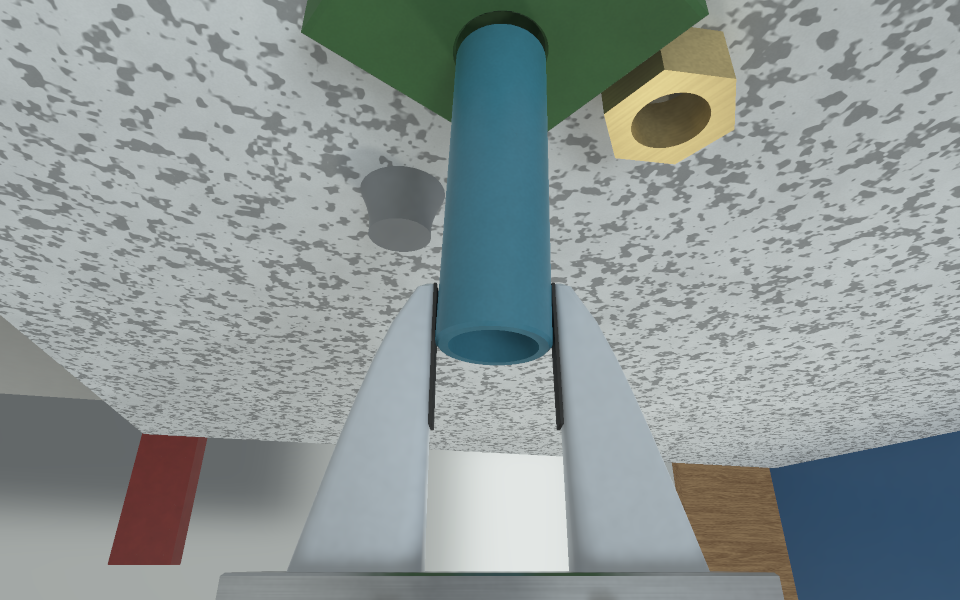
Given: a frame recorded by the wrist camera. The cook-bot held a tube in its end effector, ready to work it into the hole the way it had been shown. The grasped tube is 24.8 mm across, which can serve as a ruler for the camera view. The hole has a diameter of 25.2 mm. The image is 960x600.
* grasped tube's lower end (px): (500, 63)
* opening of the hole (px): (500, 53)
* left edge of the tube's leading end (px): (456, 64)
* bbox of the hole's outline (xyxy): [455, 13, 545, 88]
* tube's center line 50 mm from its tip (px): (496, 213)
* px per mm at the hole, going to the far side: 3.0
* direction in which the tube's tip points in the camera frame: [0.04, -0.90, 0.43]
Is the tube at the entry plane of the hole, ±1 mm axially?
no
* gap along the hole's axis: 4 mm
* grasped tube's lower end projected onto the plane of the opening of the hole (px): (500, 53)
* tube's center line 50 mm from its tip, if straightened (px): (504, 213)
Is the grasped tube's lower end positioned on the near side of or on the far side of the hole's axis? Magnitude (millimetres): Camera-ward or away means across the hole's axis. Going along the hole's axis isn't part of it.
0 mm
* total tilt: 2 degrees
